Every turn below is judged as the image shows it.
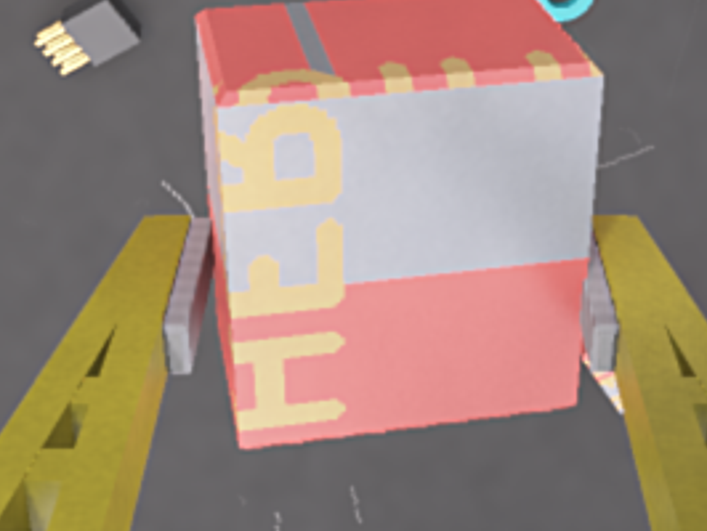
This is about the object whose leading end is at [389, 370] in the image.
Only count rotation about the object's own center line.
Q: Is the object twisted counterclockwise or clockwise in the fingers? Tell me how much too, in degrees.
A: 12 degrees counterclockwise

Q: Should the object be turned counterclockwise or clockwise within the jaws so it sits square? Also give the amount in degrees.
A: 12 degrees clockwise
